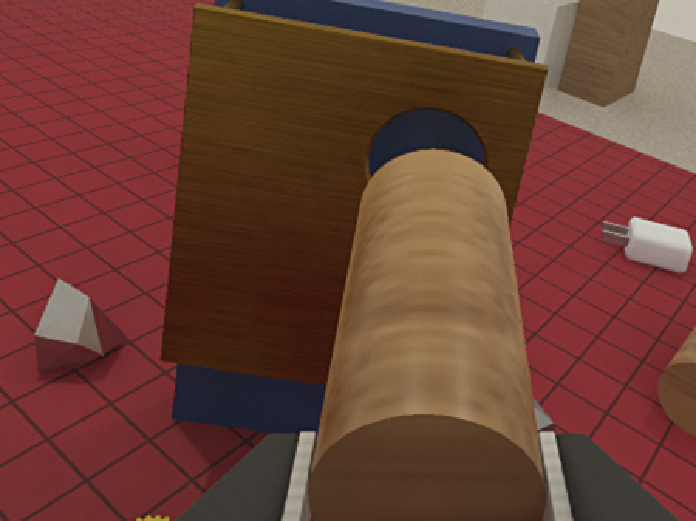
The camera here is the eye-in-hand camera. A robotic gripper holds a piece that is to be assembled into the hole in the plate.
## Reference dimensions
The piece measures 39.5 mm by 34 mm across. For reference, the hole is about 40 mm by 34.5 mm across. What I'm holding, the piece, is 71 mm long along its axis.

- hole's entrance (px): (426, 165)
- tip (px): (433, 213)
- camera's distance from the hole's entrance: 21.8 cm
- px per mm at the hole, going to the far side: 3.1
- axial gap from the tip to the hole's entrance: 44.8 mm
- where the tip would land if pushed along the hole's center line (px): (432, 138)
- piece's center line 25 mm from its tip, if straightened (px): (434, 274)
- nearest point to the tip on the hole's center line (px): (426, 246)

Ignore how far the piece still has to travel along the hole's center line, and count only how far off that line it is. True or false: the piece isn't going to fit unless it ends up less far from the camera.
False

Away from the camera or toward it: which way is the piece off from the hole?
toward

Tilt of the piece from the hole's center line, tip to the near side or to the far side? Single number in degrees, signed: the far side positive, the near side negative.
-6

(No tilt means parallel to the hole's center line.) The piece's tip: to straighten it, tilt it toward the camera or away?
Away, by 6°.

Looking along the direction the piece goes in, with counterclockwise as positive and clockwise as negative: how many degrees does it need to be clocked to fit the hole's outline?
-10°

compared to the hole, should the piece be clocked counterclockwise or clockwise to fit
clockwise
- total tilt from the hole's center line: 6 degrees
